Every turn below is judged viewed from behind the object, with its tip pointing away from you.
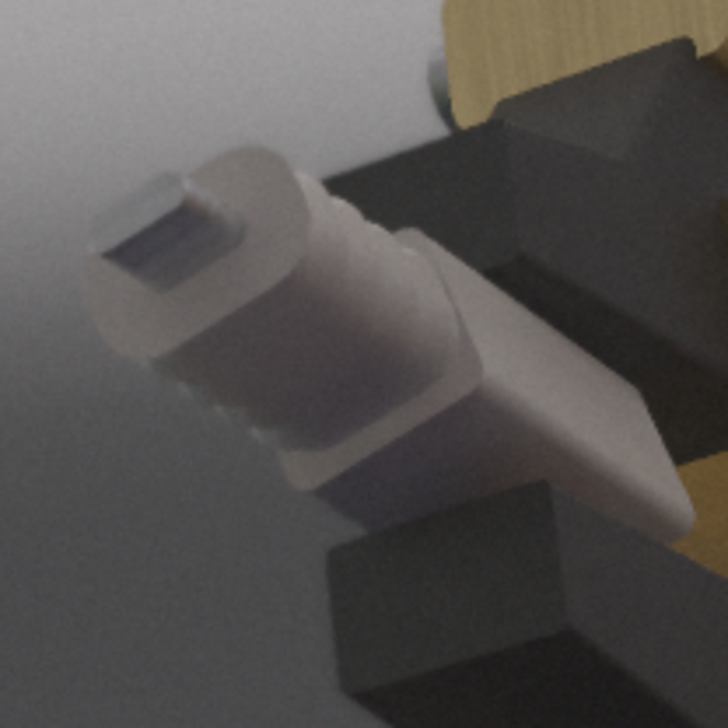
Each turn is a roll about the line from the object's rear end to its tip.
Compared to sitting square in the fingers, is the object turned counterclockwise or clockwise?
clockwise

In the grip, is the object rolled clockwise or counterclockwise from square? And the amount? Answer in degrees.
17° clockwise
